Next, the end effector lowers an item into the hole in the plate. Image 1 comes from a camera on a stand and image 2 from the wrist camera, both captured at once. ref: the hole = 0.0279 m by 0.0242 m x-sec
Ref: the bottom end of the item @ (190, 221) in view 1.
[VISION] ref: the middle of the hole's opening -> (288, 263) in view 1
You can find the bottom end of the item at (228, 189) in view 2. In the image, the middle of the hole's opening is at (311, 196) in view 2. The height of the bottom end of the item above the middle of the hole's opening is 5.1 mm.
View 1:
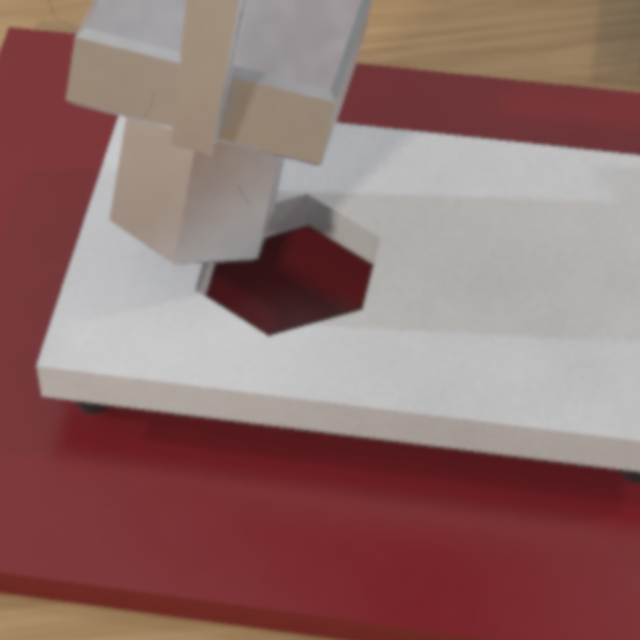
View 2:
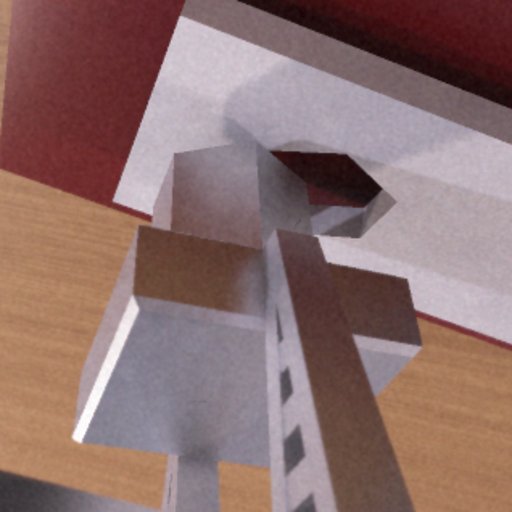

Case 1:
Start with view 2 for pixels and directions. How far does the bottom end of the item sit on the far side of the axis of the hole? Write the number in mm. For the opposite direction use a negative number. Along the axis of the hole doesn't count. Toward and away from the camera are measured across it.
-4.3
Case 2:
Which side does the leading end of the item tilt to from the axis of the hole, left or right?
Left
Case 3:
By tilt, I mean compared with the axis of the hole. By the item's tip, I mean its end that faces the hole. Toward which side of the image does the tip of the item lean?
Left
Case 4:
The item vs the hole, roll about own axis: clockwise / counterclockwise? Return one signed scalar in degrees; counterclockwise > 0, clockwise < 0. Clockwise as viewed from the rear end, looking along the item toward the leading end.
0
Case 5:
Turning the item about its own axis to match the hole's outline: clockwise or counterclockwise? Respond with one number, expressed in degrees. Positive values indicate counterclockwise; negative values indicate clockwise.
0
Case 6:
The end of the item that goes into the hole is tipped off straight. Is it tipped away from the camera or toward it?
away
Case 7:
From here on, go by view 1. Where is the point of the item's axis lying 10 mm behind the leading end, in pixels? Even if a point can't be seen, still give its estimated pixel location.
(201, 163)
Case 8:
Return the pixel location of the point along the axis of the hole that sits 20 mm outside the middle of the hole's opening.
(281, 164)
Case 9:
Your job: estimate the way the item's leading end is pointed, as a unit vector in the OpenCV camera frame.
[-0.16, 0.73, 0.66]
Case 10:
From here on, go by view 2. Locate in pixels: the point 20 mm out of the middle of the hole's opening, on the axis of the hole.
(290, 304)
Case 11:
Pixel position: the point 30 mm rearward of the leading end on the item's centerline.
(233, 354)
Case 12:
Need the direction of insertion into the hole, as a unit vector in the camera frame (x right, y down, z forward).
[0.23, -0.80, 0.56]
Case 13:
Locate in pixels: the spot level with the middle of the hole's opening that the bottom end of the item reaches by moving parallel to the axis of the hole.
(235, 164)
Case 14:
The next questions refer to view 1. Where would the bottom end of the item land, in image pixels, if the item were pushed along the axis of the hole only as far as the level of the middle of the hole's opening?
(193, 246)
